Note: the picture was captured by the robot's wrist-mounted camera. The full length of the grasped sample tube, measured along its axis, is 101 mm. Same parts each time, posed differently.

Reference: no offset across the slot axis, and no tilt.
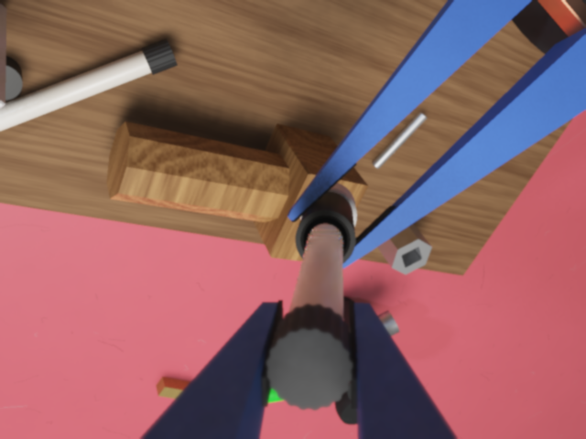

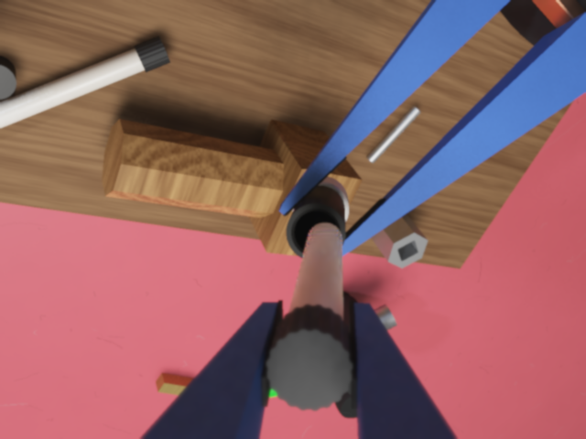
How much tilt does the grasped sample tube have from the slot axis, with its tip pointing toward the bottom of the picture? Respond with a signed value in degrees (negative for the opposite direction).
0

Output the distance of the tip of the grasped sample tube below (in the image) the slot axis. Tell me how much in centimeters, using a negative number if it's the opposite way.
+0.1
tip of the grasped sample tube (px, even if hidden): (324, 239)

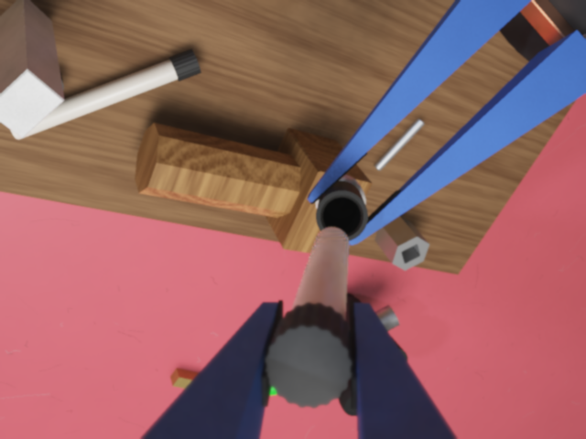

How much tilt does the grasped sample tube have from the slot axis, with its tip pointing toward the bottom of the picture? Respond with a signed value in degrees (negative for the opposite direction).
-1

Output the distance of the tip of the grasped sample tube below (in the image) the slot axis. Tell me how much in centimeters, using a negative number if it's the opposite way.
+0.4
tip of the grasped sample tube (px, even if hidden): (331, 243)
